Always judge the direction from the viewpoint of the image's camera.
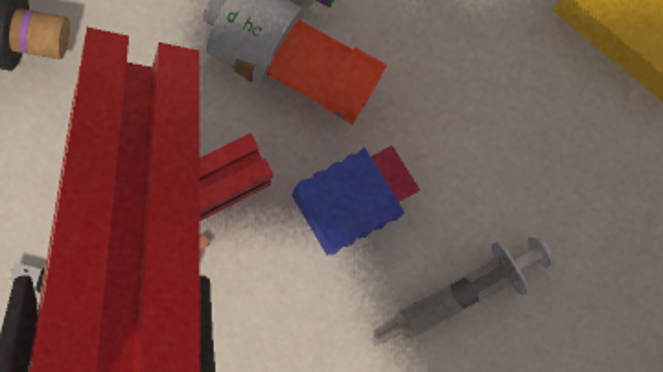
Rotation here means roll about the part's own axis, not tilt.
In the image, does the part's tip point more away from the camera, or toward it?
away

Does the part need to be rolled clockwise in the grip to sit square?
no

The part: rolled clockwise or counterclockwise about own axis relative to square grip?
clockwise
